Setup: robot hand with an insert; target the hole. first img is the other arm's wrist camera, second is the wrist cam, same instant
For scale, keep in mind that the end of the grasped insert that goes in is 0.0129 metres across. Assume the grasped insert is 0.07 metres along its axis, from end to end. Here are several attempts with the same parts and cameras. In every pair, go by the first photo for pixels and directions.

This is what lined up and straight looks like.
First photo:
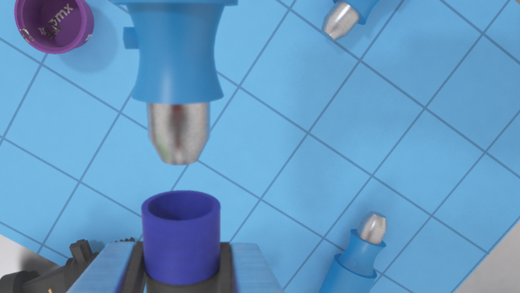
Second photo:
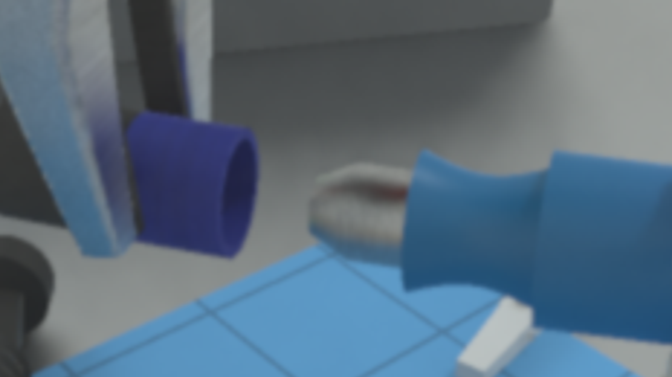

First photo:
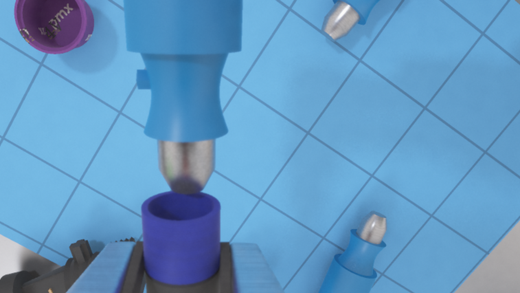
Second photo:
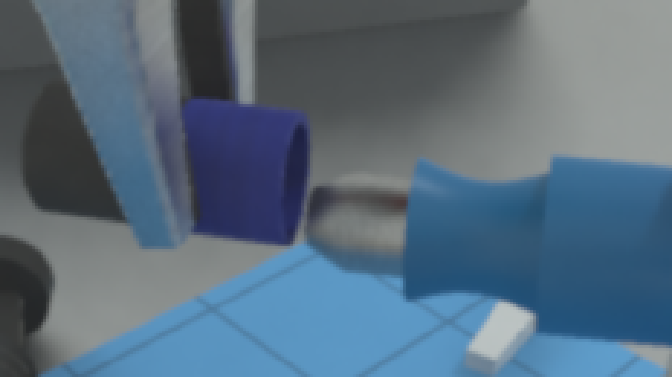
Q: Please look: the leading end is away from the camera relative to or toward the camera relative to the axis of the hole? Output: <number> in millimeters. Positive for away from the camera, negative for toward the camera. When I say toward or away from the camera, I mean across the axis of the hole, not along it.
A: 5

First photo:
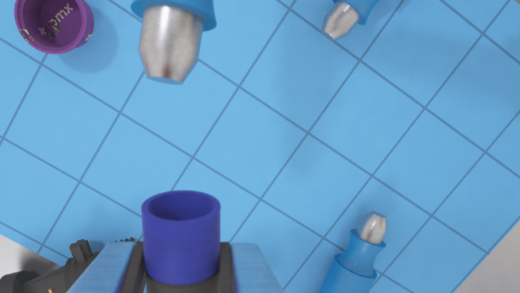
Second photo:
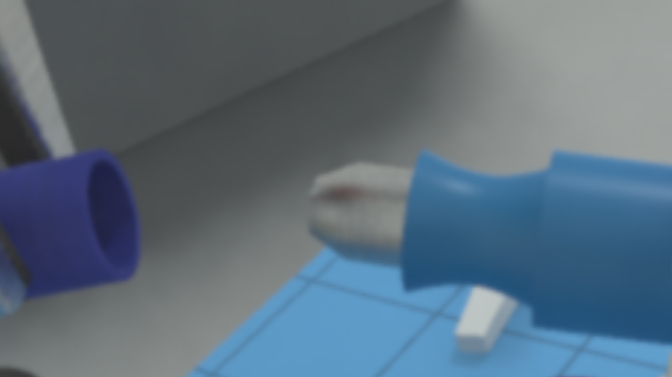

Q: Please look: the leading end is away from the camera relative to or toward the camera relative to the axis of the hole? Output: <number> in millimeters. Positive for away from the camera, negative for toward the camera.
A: 7

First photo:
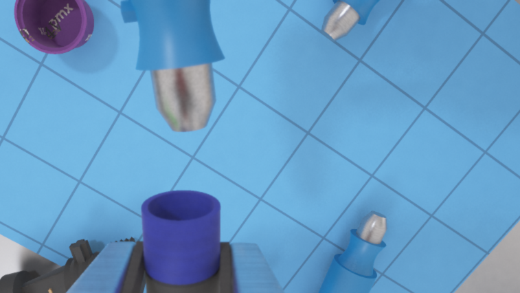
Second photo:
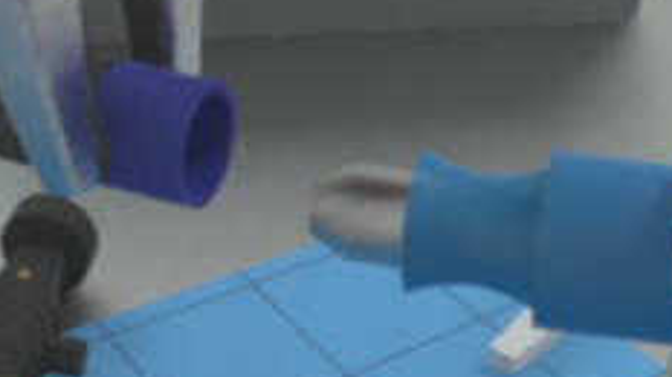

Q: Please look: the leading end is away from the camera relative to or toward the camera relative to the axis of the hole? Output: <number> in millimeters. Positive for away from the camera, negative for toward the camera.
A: 4

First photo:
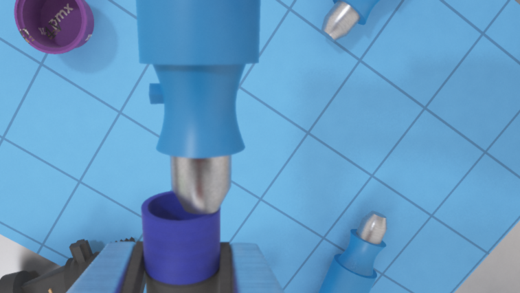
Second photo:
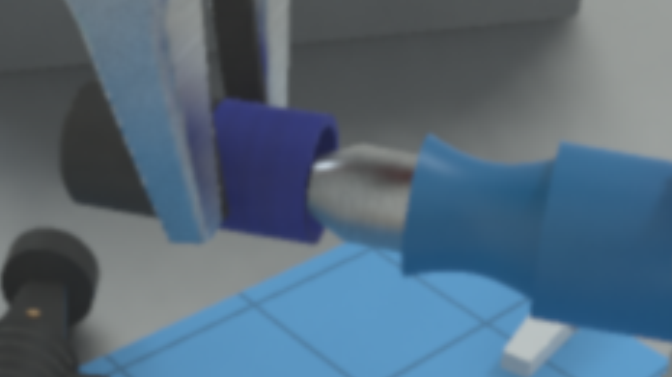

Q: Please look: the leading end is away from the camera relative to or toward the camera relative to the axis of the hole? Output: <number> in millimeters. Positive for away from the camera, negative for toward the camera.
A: -2
